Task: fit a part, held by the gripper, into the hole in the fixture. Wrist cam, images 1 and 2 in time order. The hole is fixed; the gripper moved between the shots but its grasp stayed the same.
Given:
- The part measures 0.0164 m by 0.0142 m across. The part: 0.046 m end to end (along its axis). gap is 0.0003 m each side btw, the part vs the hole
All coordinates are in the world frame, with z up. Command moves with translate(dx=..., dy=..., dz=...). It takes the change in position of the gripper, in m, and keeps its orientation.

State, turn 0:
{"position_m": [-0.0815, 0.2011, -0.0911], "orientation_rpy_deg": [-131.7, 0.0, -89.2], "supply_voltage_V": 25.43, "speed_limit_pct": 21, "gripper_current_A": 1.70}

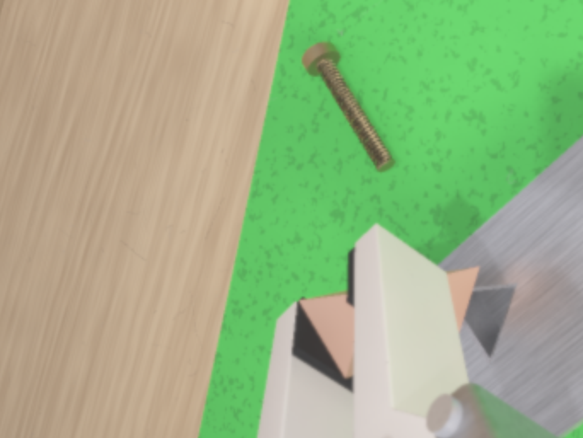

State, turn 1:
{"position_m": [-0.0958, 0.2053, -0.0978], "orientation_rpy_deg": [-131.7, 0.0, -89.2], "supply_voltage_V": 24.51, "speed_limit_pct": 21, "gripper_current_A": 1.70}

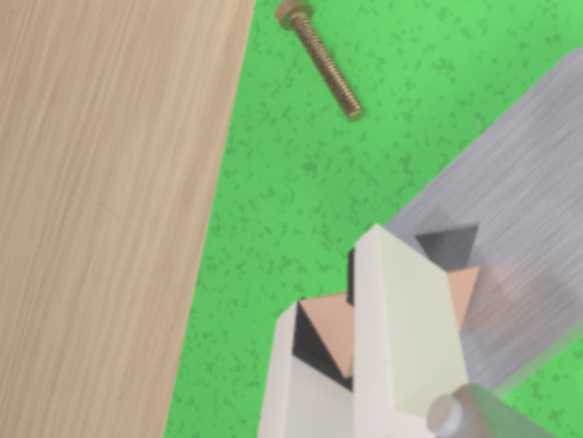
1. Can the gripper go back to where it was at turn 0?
translate(dx=0.0143, dy=-0.0042, dz=0.0067)
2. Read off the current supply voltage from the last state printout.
24.51 V
